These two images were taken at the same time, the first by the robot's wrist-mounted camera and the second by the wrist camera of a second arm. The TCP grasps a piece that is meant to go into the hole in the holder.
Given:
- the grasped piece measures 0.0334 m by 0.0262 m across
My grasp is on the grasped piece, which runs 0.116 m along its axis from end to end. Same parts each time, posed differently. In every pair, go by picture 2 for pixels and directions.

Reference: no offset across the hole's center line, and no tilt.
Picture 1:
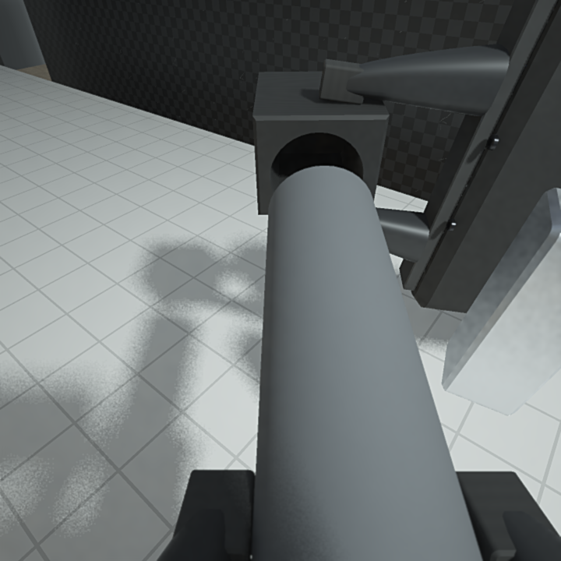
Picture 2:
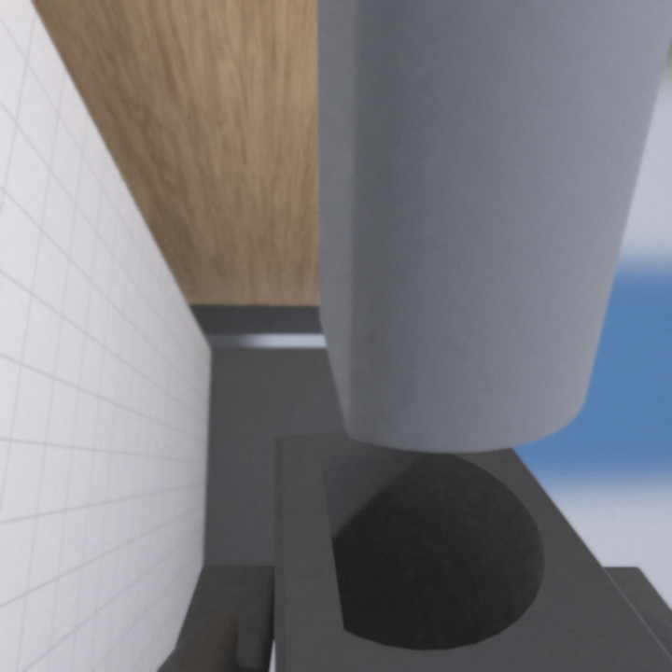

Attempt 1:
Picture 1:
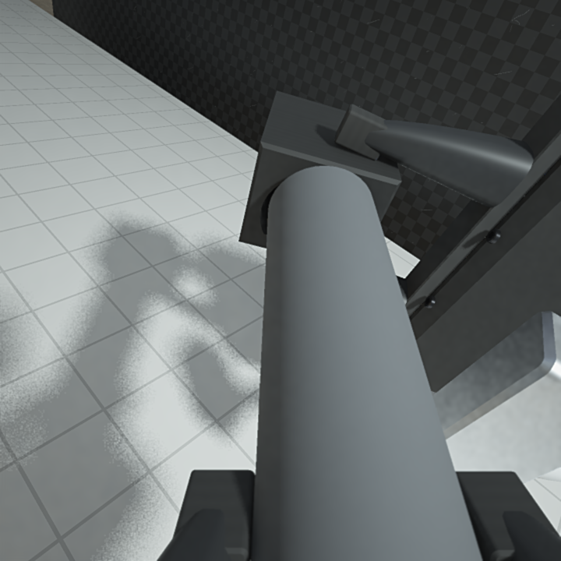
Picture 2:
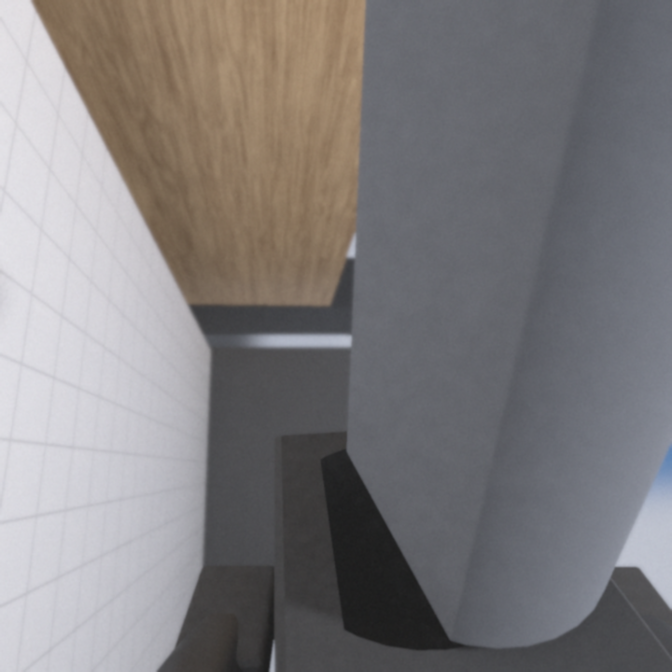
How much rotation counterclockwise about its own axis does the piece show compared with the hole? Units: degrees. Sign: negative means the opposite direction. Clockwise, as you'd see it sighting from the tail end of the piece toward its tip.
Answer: 13
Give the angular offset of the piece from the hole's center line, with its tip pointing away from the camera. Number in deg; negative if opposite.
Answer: 5
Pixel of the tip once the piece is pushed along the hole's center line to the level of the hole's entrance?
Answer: x=455, y=527
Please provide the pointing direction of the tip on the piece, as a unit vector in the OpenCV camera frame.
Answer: [-0.02, 0.88, 0.47]
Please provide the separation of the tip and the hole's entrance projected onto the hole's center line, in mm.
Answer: 3.5 mm

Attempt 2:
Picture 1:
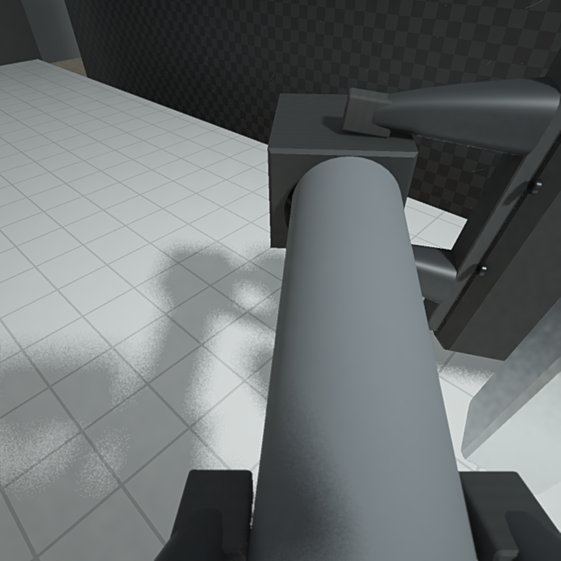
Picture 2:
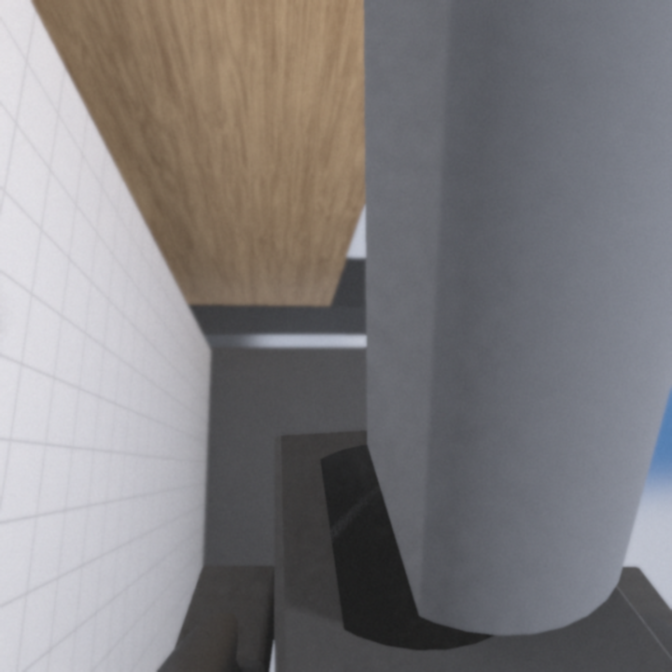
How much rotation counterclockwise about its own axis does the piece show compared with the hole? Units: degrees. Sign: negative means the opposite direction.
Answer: 0
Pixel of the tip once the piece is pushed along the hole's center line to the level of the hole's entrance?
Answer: x=460, y=532
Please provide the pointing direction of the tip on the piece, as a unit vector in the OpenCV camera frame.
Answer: [0.03, 0.92, 0.38]
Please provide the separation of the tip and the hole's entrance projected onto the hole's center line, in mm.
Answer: 4.8 mm

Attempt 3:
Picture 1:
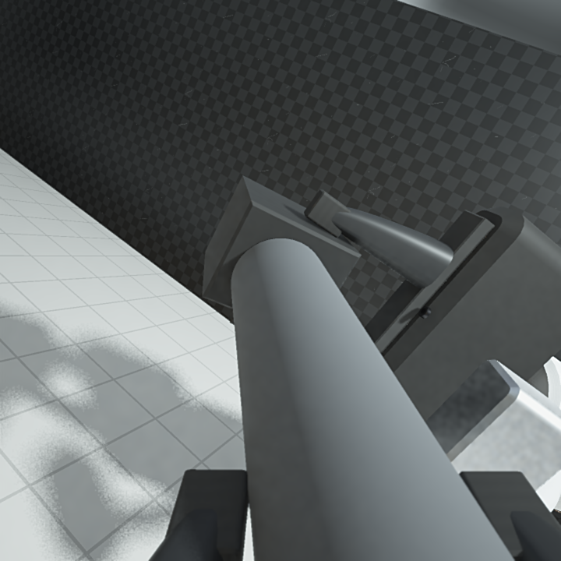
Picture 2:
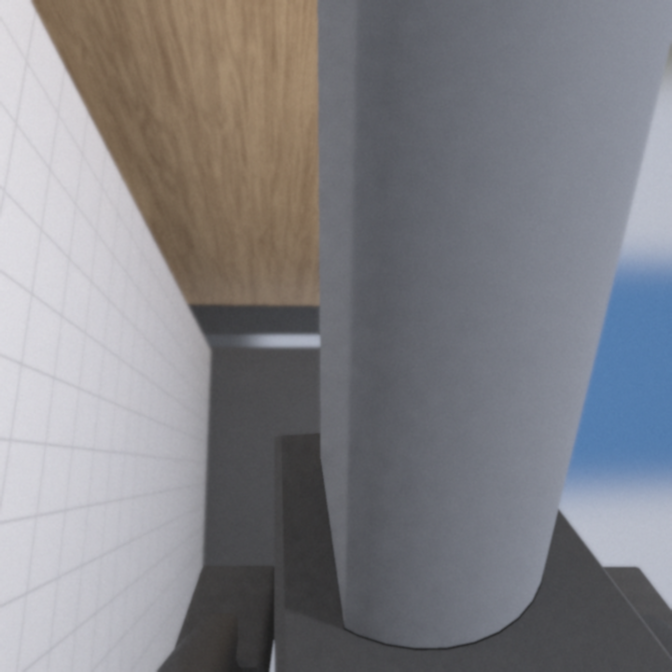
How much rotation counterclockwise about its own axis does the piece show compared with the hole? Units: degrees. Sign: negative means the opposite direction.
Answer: 0
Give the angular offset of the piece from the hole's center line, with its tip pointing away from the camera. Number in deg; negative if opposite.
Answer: 0
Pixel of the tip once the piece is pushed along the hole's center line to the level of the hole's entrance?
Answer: x=403, y=520
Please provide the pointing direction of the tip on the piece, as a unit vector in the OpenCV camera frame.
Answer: [0.00, 0.92, 0.39]
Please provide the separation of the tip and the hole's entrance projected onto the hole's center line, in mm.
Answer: 0.2 mm

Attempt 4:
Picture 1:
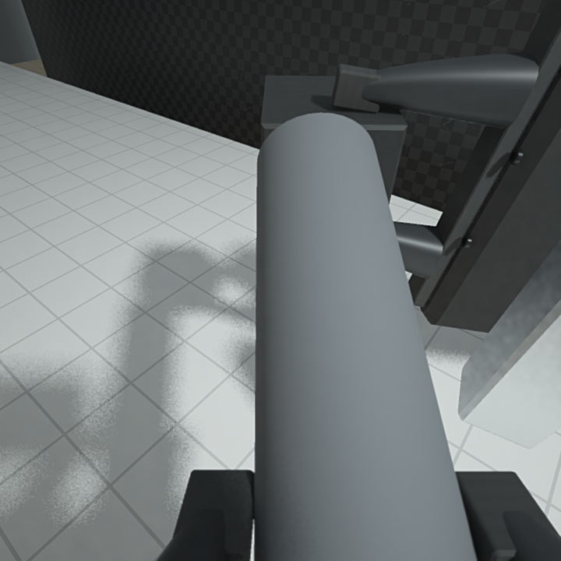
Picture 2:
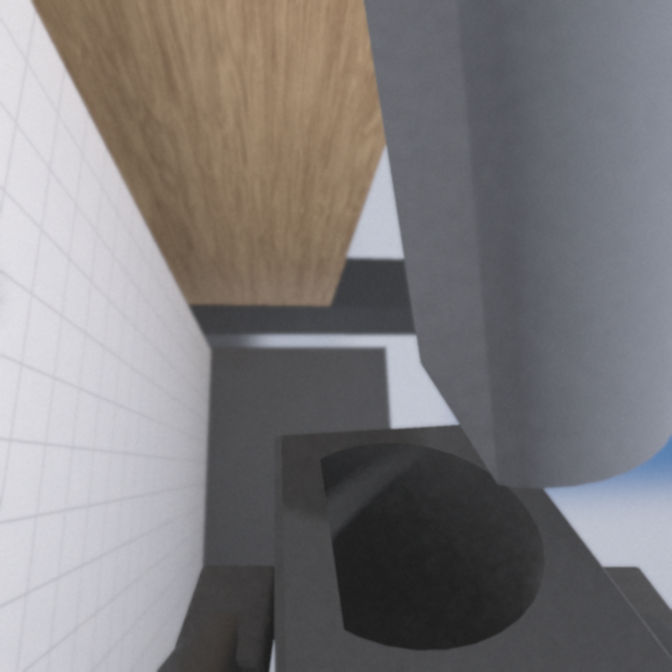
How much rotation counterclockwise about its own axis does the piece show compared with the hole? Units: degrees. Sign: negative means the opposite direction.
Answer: 1
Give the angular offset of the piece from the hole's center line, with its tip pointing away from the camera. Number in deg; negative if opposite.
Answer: 7
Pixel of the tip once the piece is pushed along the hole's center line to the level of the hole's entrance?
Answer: x=505, y=481
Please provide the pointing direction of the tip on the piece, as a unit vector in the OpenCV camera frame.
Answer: [0.21, 0.88, 0.43]
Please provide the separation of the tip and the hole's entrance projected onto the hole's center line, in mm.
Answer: 14.4 mm

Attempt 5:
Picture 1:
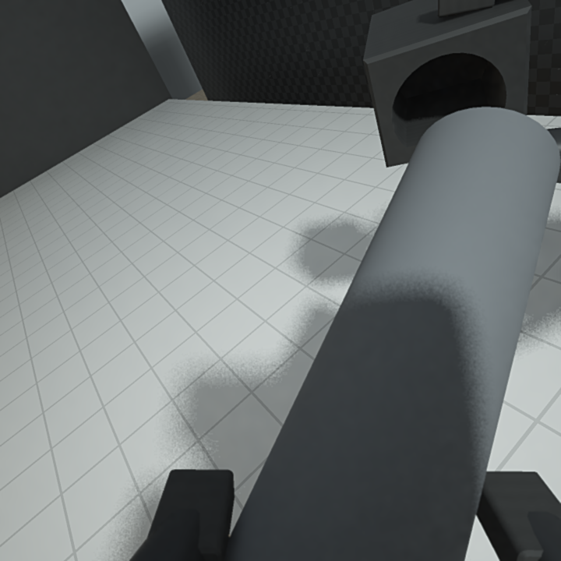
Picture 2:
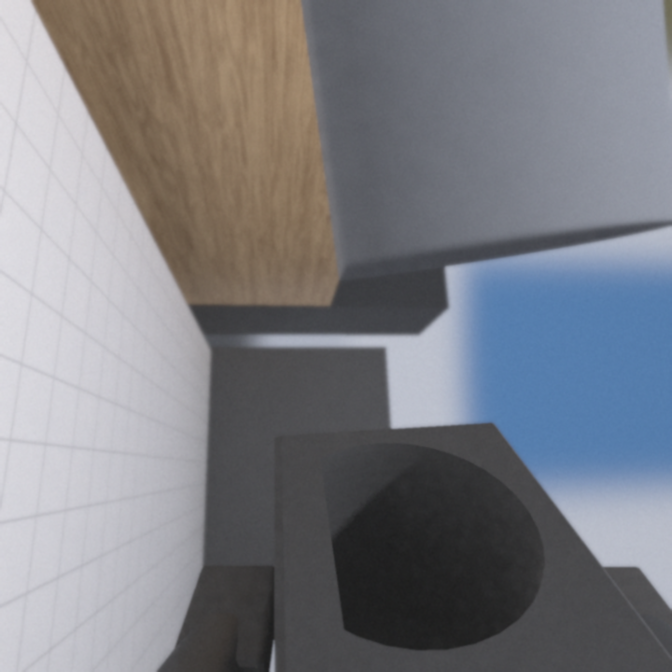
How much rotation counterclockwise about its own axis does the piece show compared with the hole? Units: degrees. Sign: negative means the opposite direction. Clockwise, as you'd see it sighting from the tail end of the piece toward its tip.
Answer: -5
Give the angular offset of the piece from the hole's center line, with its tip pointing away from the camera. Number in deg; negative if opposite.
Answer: -16
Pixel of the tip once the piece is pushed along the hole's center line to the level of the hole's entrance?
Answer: x=418, y=558
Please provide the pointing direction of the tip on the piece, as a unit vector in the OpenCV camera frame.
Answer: [0.14, 0.99, 0.08]
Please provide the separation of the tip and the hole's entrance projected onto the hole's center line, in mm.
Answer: 35.5 mm
